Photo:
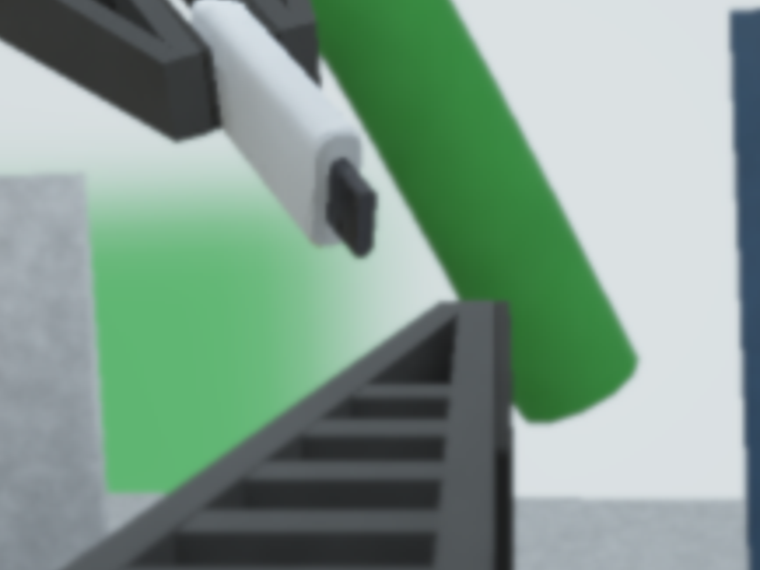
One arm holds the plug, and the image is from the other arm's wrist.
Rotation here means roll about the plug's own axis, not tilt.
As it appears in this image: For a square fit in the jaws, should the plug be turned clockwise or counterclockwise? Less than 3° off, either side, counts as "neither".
counterclockwise
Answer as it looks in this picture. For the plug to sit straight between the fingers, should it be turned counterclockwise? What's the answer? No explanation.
yes
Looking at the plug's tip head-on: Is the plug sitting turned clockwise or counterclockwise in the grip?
clockwise
